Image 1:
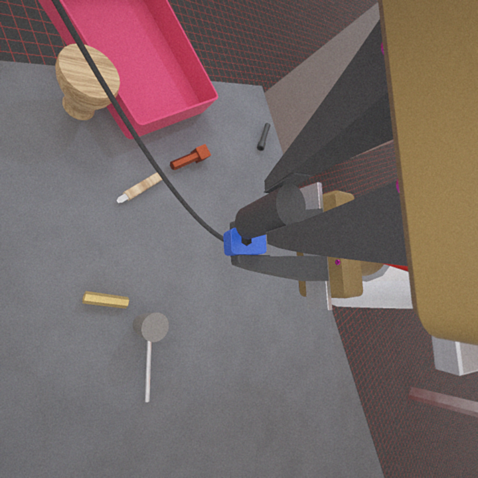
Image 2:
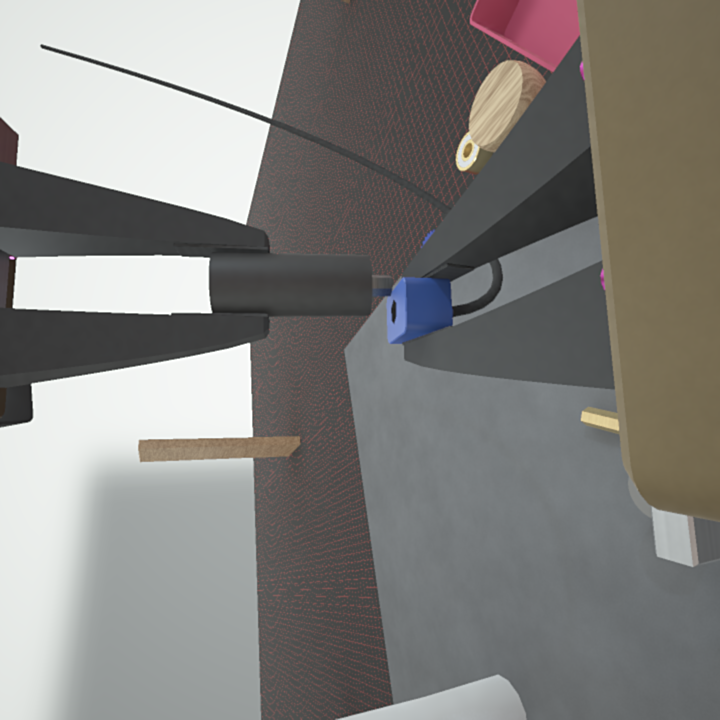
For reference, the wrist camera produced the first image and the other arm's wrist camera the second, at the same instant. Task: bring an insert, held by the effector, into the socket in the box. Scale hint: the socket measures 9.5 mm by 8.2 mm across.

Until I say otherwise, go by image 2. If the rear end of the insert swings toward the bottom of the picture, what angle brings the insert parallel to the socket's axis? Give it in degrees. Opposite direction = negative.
-1.1
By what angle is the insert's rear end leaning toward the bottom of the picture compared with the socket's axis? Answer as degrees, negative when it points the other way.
1.1
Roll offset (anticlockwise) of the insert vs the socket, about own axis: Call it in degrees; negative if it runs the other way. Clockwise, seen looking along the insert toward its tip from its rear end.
-0.8
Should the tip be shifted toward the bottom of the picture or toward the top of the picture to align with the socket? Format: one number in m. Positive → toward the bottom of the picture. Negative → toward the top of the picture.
0.0095
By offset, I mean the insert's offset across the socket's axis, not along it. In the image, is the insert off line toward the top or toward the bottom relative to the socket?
Toward the top
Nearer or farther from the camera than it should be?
farther
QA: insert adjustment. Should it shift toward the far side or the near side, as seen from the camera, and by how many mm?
Near side, 5.9 mm
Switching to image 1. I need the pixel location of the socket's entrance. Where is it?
(246, 239)
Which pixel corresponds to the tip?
(242, 225)
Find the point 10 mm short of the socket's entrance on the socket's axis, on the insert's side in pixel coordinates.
(252, 237)
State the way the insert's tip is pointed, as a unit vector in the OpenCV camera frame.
[-0.39, 0.12, 0.91]
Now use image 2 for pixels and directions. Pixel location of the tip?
(390, 285)
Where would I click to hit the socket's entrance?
(393, 311)
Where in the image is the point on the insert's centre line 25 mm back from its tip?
(323, 285)
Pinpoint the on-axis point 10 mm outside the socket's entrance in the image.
(366, 311)
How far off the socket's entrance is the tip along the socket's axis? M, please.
0.0002 m
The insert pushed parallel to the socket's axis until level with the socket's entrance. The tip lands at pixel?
(391, 285)
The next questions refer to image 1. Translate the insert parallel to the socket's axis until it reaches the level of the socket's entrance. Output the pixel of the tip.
(241, 225)
